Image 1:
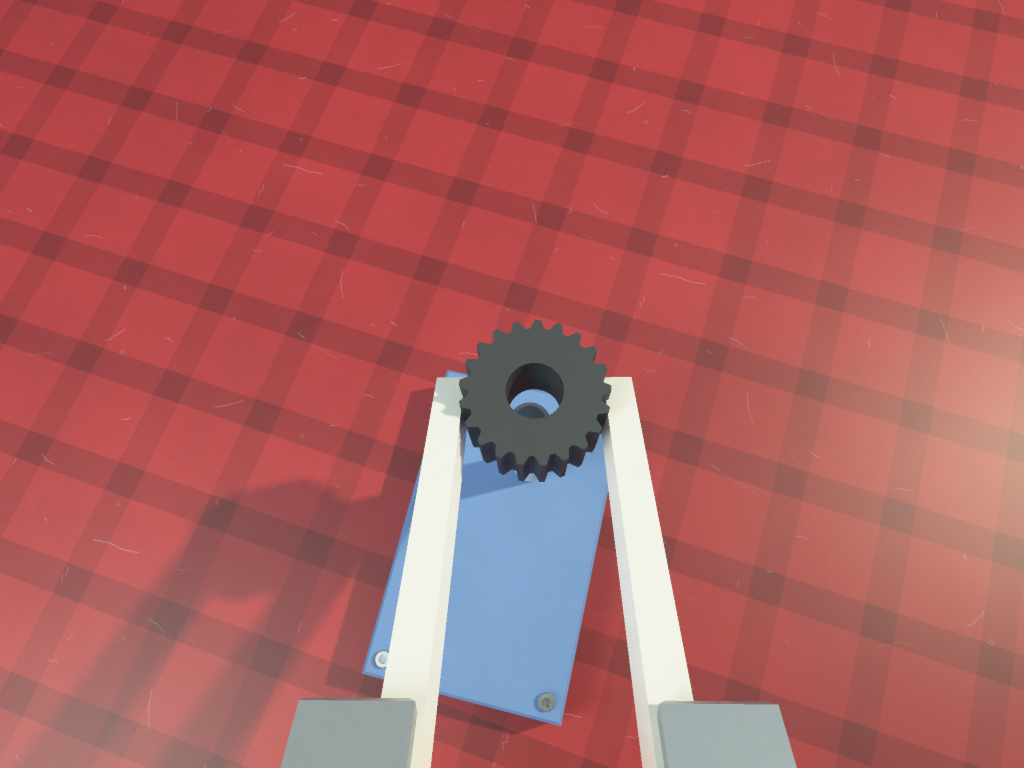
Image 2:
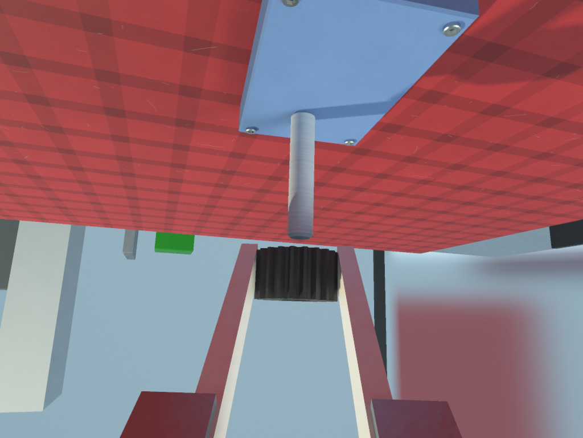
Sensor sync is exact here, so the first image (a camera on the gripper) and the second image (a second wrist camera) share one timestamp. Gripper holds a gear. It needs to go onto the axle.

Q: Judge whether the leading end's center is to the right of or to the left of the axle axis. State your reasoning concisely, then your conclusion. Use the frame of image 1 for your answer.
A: Leading end at (534, 414), axle at (529, 421)
Gap along the axis ≈ 6.0 mm
Pushed straight on, it lands at (534, 420)
Its miss has a component of 4.4 px to the right
Scale that way ≈ 4.0 px/mm
Offset = 4.4 / 4.0 = 1.1 mm
So: Right
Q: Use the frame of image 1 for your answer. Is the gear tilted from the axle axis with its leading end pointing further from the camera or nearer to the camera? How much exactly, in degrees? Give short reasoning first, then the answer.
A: Leading end at (534, 414)
10 mm back along its center line: (534, 402)
If it were straight, that would be at (534, 402)
The difference has a component of 0.0 px further from the camera
At about 4.19 px/mm, that's 0.0 / 4.19 = 0.0 mm
Its back end leans asin(0.0 / 10) = 0° that way
So: 0 degrees
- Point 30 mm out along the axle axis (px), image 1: (529, 383)
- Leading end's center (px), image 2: (296, 252)
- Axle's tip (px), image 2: (300, 237)
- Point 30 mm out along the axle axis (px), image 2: (298, 312)
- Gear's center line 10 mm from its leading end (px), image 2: (296, 277)
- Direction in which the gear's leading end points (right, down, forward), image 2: [0.03, -0.97, 0.22]
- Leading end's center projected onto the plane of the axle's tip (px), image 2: (297, 237)
